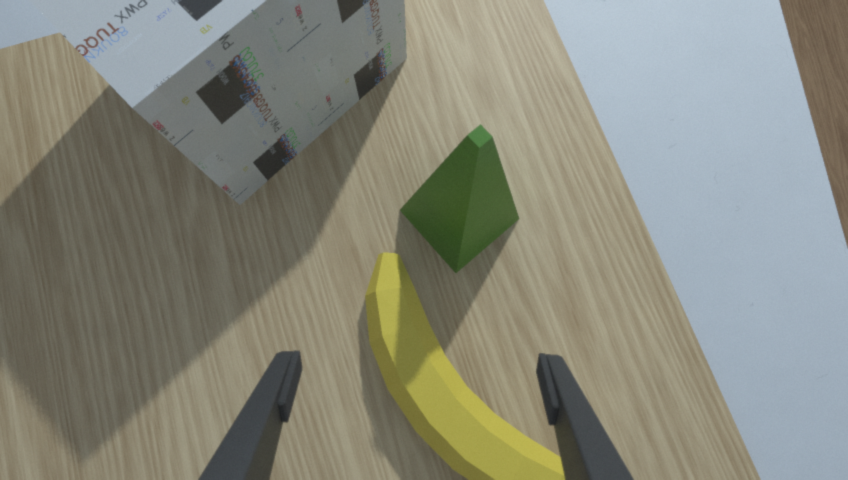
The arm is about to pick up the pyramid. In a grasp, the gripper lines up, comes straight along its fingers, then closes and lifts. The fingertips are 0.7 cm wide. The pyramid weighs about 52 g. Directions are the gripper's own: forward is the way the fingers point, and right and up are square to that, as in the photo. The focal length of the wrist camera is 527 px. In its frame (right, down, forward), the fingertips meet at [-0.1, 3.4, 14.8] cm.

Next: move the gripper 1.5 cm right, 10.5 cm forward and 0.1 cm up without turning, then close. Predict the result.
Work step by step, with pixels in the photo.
Open fingertips: [380, 190] and [527, 192]
Their height above the table: 1.9 cm
Way in: clear.
The fingers overlap it by 3.3 cm from their tips.
Width at the pads: 4.6 cm
Once gripped, the pads press on it about 20° from head-on.
Weight: about 52 g
Center of mass: [463, 197]
The pads can hold that.
Answer: It's held firmly, and lifts cleanly.

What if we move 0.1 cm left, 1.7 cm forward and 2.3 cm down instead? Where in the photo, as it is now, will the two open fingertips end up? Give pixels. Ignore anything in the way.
[317, 374] and [516, 376]
